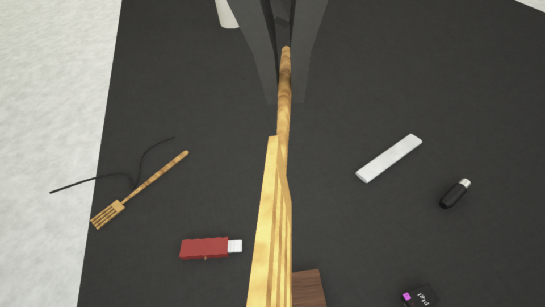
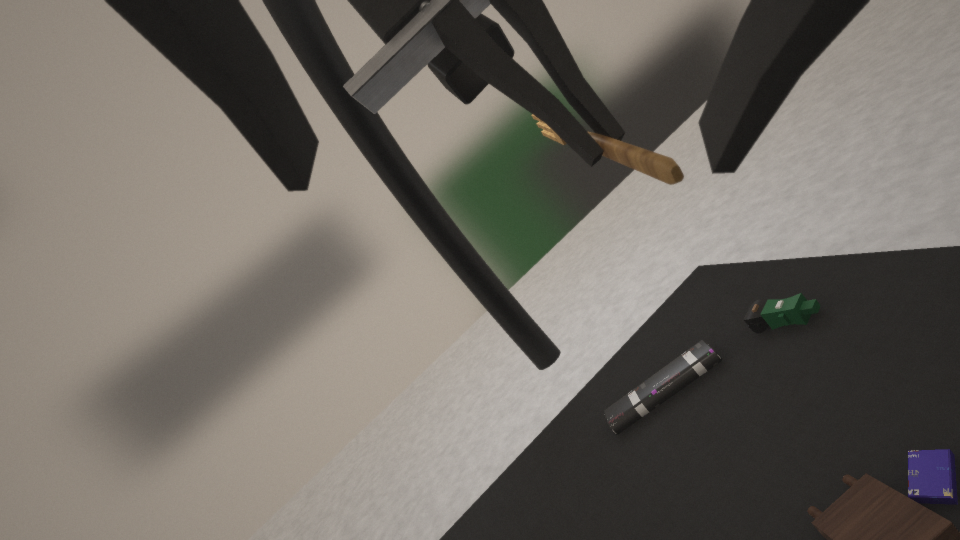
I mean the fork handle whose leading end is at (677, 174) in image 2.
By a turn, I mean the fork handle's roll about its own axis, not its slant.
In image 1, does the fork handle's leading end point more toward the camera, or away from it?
away
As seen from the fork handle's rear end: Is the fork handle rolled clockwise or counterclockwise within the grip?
counterclockwise
